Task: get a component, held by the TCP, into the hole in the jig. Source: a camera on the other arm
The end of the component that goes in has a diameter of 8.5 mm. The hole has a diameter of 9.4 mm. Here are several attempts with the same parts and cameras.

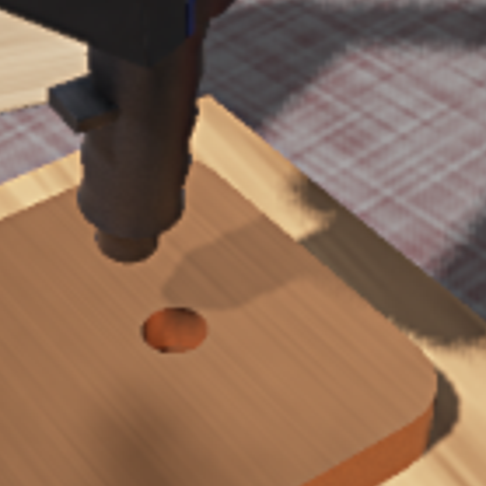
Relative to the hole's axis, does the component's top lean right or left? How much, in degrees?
7° right
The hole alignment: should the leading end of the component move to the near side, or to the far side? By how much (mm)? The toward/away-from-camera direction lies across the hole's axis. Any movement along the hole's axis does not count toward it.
0.0 mm
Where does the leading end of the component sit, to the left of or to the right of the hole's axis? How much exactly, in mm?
5.8 mm left
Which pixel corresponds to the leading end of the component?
[126, 241]
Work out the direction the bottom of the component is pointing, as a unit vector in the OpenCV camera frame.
[-0.10, 0.62, 0.78]

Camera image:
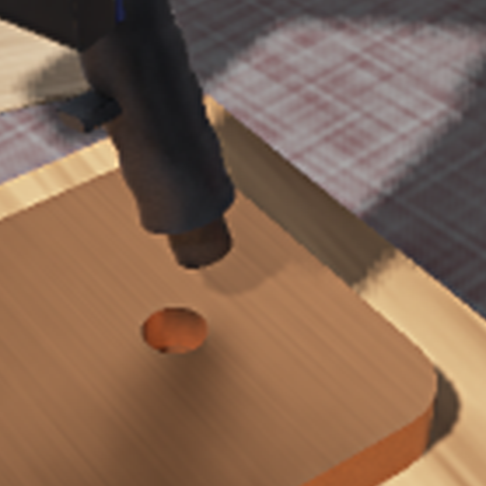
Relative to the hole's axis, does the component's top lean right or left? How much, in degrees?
16° left
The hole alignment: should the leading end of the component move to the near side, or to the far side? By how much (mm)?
6.1 mm to the near side
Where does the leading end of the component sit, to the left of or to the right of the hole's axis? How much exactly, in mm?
4.5 mm right
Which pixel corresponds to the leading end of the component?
[204, 252]
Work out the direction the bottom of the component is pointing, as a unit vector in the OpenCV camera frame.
[0.31, 0.77, 0.55]

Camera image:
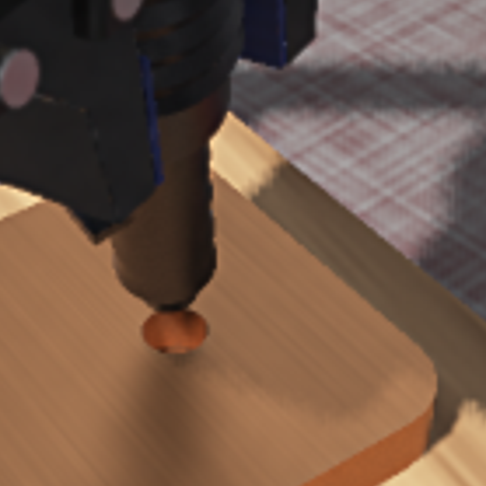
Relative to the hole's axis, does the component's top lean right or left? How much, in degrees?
2° left
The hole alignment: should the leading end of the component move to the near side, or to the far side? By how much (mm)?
1.5 mm to the near side
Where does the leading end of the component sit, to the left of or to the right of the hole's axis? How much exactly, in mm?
0.5 mm left
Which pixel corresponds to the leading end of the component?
[169, 287]
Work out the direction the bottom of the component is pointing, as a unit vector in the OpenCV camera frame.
[0.06, 0.45, 0.89]

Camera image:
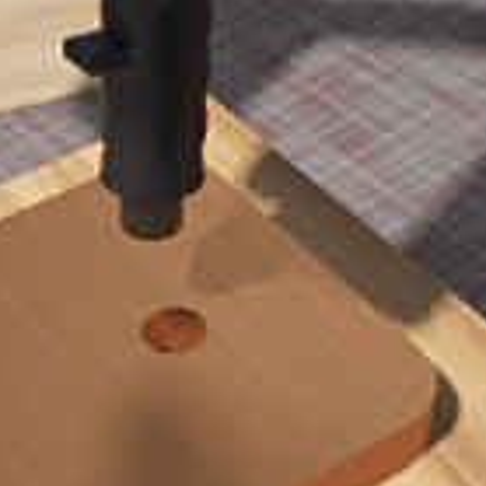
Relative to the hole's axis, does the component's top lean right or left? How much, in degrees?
4° right
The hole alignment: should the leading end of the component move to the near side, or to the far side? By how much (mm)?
2.1 mm to the near side
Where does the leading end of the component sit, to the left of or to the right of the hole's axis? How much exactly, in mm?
2.5 mm left
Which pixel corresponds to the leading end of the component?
[150, 224]
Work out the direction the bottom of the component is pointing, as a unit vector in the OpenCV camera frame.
[-0.04, 0.78, 0.62]

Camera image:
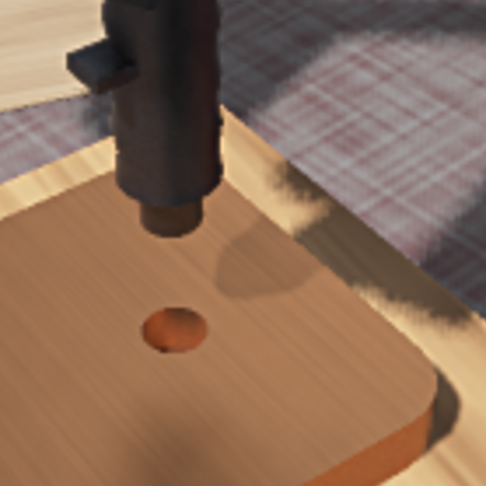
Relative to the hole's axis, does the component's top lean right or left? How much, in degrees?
0°
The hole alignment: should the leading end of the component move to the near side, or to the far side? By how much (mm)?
0.1 mm to the far side
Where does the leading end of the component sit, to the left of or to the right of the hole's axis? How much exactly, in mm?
0.2 mm right
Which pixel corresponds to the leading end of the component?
[171, 218]
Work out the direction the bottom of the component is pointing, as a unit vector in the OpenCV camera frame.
[0.03, 0.69, 0.72]
